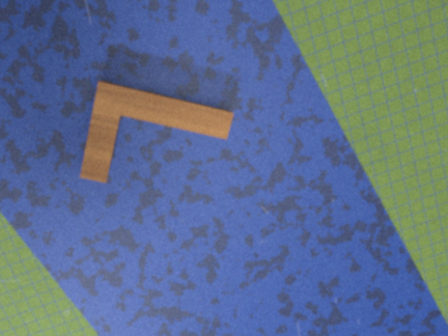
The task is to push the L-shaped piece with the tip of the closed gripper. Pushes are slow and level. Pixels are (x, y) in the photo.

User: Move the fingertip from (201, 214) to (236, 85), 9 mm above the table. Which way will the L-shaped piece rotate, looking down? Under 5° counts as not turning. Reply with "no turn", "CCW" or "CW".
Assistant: CCW

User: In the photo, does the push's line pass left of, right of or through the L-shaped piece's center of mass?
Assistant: Right of it

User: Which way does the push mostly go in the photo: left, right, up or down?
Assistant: up
